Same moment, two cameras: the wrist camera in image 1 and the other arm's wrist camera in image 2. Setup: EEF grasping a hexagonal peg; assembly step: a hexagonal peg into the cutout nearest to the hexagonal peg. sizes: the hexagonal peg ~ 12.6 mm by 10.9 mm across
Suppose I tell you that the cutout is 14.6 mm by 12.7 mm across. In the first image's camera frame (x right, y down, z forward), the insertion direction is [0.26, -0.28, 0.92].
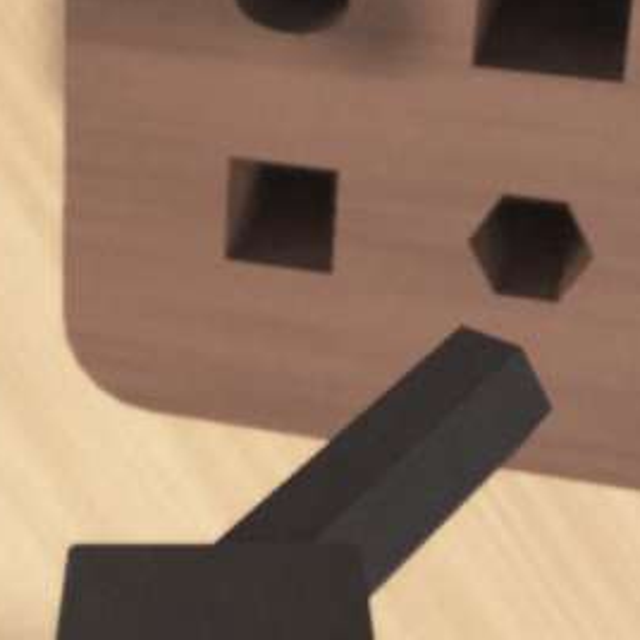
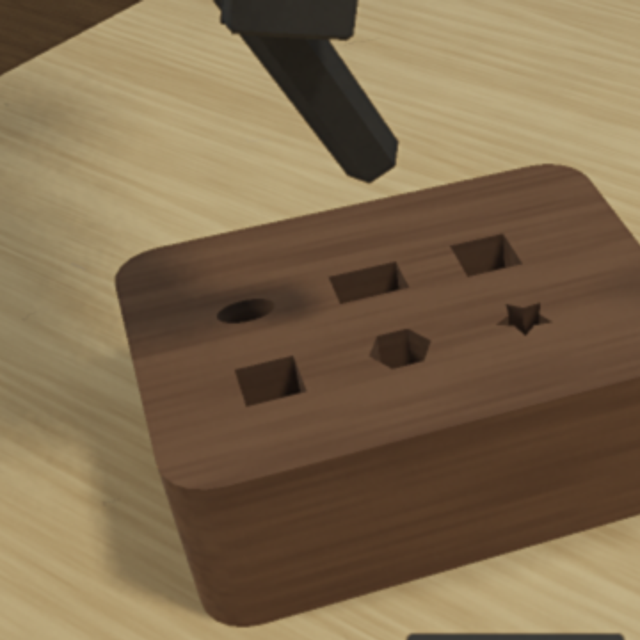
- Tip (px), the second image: (374, 160)
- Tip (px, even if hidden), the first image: (494, 382)
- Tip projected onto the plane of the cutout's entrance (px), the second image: (395, 334)
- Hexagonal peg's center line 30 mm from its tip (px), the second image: (299, 57)
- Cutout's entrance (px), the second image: (400, 348)
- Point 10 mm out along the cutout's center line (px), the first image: (522, 283)
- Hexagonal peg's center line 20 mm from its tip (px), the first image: (368, 501)

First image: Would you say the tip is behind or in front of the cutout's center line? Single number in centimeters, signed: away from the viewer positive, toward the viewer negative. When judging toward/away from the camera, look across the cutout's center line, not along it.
-0.52

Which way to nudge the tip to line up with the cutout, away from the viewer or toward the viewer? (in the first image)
Away
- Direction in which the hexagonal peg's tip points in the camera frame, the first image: [0.64, -0.38, 0.67]
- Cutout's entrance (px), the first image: (530, 248)

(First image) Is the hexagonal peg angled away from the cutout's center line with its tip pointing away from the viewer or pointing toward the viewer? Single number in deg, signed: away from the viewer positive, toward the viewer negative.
-14

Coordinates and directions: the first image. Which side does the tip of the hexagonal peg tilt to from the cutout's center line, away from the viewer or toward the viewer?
Toward

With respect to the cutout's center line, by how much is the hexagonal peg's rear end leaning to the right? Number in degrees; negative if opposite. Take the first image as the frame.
-23
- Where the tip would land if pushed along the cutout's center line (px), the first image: (537, 207)

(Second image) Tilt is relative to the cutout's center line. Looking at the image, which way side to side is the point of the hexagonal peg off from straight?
Right

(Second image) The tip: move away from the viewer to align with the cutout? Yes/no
No

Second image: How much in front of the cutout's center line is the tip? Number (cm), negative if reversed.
-0.52
